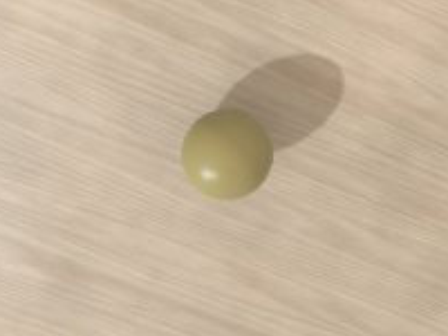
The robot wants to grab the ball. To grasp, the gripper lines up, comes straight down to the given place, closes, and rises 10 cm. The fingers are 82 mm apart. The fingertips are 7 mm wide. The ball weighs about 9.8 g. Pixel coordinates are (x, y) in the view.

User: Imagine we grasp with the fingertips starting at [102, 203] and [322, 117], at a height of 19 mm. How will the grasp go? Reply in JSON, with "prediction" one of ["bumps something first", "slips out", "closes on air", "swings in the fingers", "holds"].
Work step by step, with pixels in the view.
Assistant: Way in: clear.
The fingers overlap it by 13 mm from their tips.
Width at the pads: 30 mm
Once gripped, the pads press on it about 10° from head-on.
Weight: about 9.8 g
Center of mass: [227, 153], 1 mm horizontally from the middle of where it's gripped
The pads can hold that.
Answer: {"prediction": "holds"}
